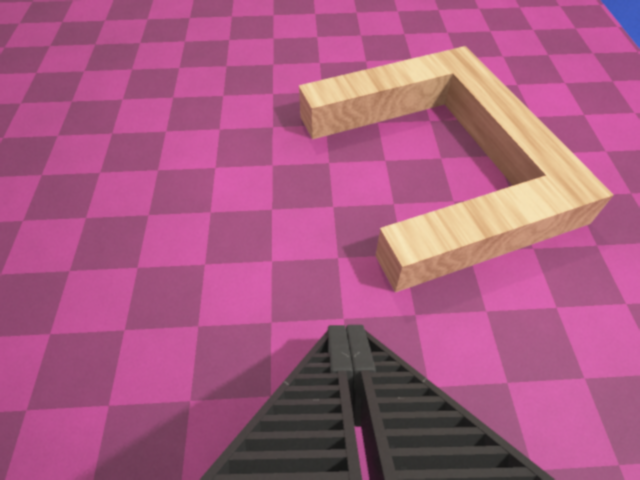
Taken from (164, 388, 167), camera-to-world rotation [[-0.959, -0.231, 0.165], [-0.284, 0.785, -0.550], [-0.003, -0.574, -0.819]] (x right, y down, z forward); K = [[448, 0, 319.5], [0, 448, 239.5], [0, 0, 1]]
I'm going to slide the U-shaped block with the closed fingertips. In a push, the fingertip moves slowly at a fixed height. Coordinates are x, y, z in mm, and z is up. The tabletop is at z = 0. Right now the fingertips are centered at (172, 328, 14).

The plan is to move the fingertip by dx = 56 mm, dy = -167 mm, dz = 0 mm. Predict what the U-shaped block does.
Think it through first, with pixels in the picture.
The push goes from (345, 349) to (325, 58).
In the picture, it goes mostly up.
The center of mass is at (456, 144). Projected to the push's height, it's at (457, 139).
The push's line passes left of the center of mass.
Pushing up, left of the center of mass, turns it clockwise.
Answer: It slides, and turns clockwise by about 30° (seen from above).

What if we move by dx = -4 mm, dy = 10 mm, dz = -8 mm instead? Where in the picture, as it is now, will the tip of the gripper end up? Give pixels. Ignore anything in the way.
(347, 386)

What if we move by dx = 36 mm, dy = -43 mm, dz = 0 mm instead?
(289, 232)

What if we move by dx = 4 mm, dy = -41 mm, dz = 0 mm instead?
(360, 253)

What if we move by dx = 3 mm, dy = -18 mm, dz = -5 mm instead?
(349, 310)
